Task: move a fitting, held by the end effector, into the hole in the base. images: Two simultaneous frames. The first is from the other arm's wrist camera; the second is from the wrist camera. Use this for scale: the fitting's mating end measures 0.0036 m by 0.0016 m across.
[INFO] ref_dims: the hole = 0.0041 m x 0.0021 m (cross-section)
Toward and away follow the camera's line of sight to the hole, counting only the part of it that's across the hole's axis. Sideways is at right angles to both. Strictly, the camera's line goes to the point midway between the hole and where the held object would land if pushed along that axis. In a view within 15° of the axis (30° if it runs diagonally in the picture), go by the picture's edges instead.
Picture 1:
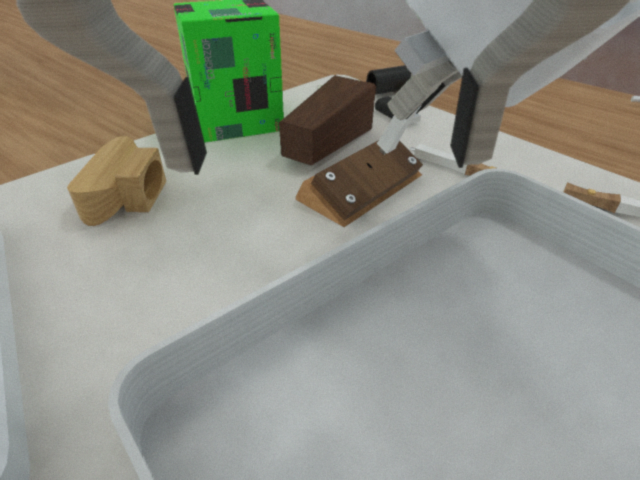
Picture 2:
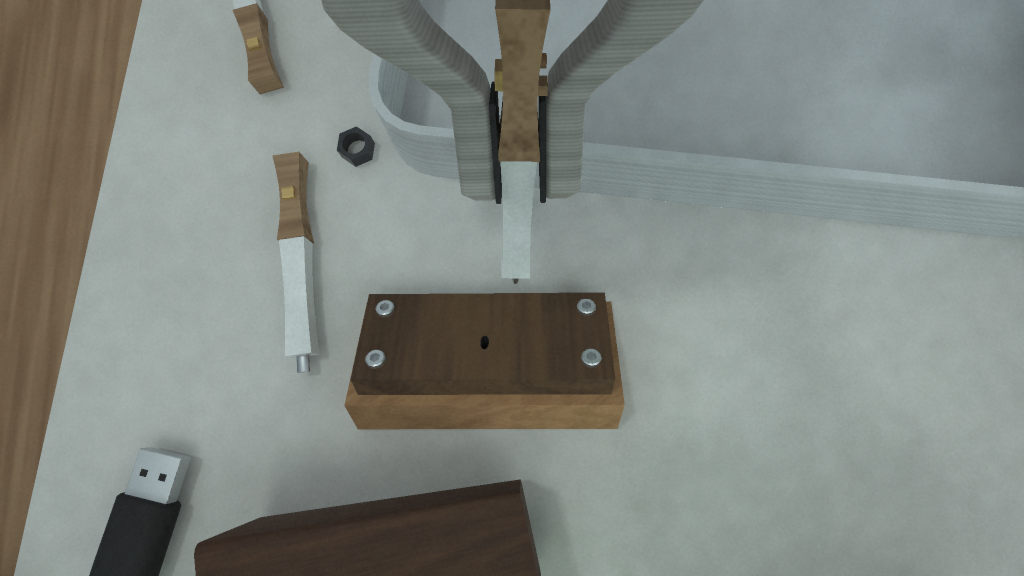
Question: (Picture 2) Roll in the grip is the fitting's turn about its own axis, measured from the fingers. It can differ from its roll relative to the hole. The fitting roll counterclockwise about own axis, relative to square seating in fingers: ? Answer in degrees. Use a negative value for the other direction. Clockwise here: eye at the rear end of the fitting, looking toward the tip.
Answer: 0
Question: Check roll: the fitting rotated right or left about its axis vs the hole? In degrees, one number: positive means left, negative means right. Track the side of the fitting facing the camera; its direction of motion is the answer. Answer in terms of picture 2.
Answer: 0
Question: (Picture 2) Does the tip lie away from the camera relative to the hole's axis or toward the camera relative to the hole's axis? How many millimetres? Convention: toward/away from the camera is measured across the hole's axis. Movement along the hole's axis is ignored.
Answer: away, 3.7 mm
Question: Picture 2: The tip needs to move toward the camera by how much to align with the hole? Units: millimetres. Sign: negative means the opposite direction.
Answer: 3.7
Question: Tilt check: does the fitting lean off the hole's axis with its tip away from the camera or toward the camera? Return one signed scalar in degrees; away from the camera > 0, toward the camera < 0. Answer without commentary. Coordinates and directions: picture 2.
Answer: 2
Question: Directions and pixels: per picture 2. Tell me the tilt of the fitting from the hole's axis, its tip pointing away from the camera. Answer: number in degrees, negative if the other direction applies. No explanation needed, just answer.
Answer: 2
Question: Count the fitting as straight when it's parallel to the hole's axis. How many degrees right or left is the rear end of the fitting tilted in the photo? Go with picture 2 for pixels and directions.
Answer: 2° right.
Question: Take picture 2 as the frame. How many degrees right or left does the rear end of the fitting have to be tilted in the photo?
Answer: 2° left.
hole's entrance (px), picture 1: (369, 165)
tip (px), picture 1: (382, 152)
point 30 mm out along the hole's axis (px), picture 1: (395, 127)
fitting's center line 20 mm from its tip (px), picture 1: (399, 123)
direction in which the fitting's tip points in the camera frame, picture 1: [-0.28, 0.50, 0.82]
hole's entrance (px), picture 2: (484, 342)
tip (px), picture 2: (515, 278)
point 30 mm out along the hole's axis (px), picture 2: (475, 265)
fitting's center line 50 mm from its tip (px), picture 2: (520, 86)
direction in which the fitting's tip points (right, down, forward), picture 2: [-0.01, 0.60, 0.80]
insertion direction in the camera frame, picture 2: [0.02, 0.63, 0.78]
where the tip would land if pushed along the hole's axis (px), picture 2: (516, 328)
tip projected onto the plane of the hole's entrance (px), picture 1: (365, 177)
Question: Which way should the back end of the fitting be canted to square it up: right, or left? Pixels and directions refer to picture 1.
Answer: It should be canted right.
